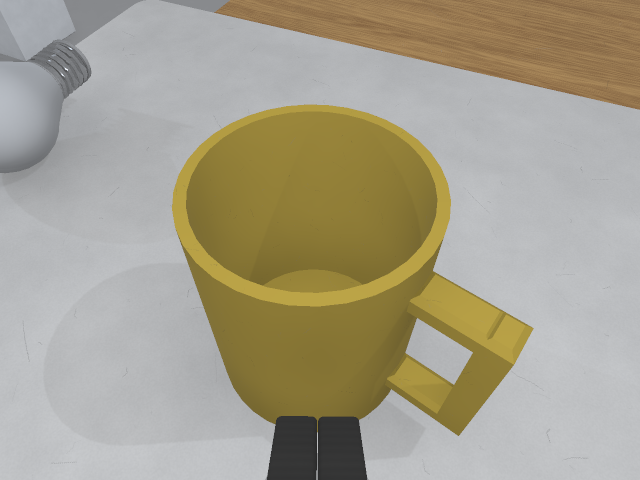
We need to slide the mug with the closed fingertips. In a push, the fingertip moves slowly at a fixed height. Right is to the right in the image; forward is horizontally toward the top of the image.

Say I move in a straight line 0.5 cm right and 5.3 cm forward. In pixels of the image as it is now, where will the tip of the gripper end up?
[332, 261]

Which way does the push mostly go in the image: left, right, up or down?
up

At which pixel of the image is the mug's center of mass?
[327, 299]

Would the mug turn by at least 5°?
No

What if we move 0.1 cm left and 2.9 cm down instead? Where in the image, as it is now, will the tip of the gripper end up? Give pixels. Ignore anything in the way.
[314, 463]

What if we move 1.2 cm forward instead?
[317, 387]
